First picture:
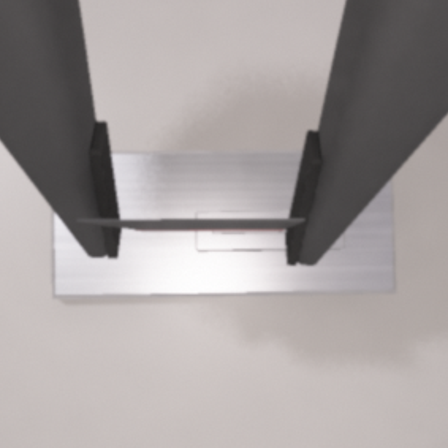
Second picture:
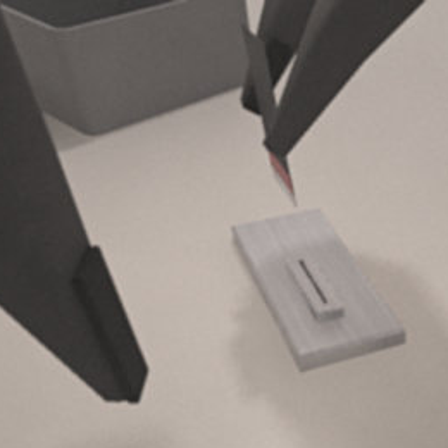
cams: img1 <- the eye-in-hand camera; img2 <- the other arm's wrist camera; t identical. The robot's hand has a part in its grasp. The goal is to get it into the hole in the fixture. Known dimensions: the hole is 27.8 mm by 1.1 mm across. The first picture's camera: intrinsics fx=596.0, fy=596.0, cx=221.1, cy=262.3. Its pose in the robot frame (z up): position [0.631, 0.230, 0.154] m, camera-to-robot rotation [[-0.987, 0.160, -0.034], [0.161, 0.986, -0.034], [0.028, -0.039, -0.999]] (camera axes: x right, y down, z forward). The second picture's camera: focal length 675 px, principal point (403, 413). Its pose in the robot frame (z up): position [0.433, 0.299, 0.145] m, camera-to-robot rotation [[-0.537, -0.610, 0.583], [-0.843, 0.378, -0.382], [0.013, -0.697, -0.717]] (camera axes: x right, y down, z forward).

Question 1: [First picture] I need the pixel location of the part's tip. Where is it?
(212, 230)

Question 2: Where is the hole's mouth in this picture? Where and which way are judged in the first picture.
(270, 230)

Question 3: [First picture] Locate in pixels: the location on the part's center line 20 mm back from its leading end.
(205, 227)

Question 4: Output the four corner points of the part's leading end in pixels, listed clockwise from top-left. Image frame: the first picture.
(147, 229), (278, 229), (278, 231), (147, 231)

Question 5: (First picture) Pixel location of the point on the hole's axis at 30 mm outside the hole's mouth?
(287, 215)

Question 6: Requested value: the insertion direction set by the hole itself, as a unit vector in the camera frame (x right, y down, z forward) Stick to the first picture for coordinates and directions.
[-0.03, 0.04, 1.00]

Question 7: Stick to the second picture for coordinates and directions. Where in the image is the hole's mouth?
(312, 280)

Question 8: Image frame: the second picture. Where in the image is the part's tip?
(284, 191)

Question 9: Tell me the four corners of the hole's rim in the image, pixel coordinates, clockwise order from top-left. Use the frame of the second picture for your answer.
(298, 260), (301, 259), (327, 302), (324, 303)

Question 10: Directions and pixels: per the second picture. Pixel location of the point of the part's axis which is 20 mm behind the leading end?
(271, 129)

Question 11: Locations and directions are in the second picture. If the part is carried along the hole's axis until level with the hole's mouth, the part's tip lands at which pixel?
(293, 260)

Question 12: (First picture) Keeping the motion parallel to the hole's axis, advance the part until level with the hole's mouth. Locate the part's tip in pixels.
(211, 240)

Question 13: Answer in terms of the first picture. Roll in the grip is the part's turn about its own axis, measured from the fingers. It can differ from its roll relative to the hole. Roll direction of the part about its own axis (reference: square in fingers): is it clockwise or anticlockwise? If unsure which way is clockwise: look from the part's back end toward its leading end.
anticlockwise

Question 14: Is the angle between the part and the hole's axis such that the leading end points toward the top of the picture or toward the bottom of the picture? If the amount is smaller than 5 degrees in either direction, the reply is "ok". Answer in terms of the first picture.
ok

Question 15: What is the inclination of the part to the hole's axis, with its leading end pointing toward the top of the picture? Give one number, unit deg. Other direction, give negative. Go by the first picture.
4

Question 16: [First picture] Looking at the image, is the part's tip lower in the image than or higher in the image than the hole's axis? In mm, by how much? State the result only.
lower, 2.7 mm

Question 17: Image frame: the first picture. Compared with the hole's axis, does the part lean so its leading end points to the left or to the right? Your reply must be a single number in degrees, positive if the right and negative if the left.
4

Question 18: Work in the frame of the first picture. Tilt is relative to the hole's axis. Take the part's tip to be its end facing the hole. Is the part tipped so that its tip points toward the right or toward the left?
Its tip points toward the right.

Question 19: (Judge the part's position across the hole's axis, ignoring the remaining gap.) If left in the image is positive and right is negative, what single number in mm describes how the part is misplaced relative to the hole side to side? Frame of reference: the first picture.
+14.4 mm

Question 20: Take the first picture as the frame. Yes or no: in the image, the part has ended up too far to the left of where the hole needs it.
Yes
